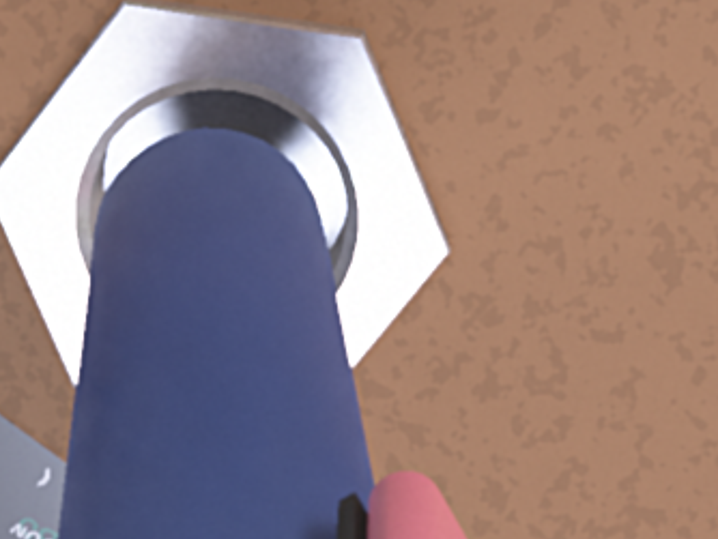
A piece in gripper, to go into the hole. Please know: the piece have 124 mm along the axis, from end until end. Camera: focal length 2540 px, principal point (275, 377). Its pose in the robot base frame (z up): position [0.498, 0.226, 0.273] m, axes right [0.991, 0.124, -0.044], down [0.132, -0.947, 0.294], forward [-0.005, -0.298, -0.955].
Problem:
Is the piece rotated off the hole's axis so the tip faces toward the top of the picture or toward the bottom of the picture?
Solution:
Up
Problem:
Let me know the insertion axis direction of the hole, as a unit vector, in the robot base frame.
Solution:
[0.00, 0.00, -1.00]
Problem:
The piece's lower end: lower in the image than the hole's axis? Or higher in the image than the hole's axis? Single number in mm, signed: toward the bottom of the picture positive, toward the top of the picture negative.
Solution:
-0.8
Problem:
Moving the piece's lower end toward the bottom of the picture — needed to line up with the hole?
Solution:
Yes
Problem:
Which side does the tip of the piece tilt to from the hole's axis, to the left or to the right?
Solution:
Left
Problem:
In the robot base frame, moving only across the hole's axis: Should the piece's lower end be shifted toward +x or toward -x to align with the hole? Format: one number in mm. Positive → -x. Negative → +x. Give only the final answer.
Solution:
0.0
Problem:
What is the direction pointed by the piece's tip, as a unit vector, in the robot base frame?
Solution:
[-0.08, 0.03, -1.00]
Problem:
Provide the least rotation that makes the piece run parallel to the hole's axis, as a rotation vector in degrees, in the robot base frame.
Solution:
[-1, -5, 0]
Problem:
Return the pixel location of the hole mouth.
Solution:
(216, 219)
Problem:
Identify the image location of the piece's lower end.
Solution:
(209, 240)
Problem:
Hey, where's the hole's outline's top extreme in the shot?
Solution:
(215, 91)
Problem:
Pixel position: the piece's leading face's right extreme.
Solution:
(324, 239)
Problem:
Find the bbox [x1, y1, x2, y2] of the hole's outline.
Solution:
[87, 91, 346, 344]
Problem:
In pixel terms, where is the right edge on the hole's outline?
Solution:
(346, 221)
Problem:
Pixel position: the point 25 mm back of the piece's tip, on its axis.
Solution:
(212, 321)
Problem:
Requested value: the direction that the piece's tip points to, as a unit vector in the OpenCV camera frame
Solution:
[-0.03, -0.33, 0.94]
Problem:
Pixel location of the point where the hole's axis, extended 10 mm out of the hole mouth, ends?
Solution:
(209, 244)
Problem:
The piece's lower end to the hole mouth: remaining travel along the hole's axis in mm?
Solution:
Can't tell exactly when looking along the axis: roughly 5 to 31 mm. A side view would settle it.
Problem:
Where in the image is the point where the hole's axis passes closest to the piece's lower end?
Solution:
(208, 248)
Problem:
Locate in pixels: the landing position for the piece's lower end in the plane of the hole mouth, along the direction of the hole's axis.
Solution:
(217, 211)
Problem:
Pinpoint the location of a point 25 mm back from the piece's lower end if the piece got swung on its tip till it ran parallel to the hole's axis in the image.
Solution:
(189, 312)
